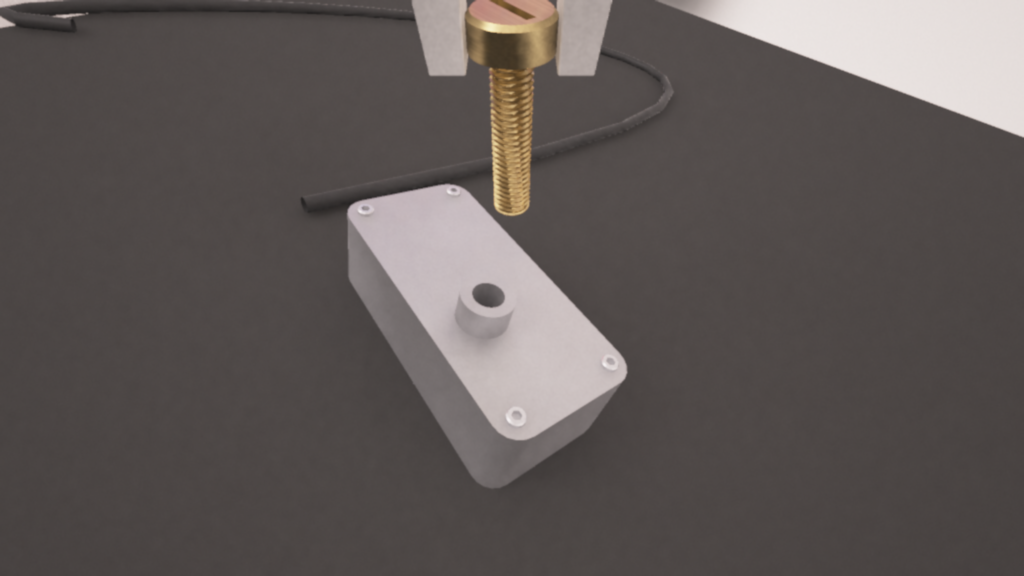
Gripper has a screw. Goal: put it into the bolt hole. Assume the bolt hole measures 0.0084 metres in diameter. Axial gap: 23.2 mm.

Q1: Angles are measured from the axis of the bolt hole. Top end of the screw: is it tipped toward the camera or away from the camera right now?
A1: toward
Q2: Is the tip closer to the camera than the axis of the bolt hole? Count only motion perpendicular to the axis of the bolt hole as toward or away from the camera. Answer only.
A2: No
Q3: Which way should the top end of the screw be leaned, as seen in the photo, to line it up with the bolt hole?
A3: Right
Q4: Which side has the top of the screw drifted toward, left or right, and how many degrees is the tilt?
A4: Left, 12°
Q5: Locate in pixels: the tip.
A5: (511, 205)
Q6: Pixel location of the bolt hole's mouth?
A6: (488, 295)
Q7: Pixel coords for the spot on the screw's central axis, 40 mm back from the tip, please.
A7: (511, 10)
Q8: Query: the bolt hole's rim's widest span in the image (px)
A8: 34 px
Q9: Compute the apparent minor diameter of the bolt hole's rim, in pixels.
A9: 24 px
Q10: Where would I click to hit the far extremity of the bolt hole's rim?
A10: (491, 283)
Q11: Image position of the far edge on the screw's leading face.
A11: (514, 194)
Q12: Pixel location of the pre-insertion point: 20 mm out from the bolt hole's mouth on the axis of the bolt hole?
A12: (506, 233)
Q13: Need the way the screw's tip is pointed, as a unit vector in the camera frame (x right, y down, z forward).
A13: [0.00, 0.65, 0.76]
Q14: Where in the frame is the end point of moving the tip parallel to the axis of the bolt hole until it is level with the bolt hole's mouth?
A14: (491, 277)
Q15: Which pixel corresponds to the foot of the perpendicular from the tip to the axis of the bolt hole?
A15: (509, 222)
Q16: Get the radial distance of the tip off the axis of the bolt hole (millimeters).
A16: 7 mm
